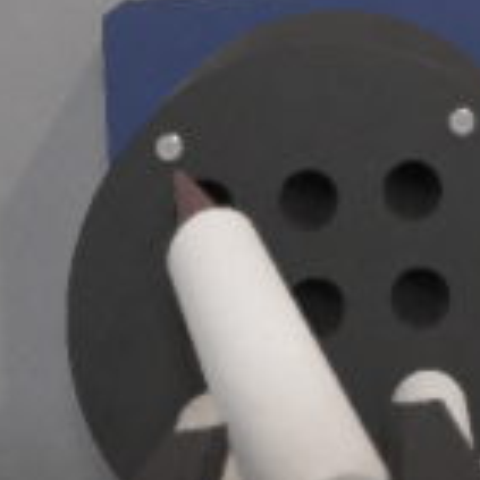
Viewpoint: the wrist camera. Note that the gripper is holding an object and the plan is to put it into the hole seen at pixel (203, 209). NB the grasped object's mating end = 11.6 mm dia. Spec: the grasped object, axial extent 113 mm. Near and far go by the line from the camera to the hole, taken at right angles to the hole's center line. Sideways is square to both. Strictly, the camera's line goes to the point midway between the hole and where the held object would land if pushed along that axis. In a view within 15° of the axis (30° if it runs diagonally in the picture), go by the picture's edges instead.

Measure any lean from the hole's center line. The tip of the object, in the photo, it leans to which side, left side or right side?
left

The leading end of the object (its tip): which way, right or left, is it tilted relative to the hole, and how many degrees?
Left, 20.5°

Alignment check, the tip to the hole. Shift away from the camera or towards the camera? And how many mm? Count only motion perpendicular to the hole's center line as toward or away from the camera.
Away, 4.1 mm

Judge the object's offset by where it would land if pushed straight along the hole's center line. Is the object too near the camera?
Yes

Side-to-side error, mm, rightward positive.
-8.5 mm

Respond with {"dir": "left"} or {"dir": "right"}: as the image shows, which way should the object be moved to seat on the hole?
{"dir": "right"}

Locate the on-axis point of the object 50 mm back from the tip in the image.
(226, 283)

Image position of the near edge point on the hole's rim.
(218, 181)

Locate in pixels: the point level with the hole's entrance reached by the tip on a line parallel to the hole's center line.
(179, 174)

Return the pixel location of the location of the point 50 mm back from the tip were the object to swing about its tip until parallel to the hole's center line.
(123, 263)
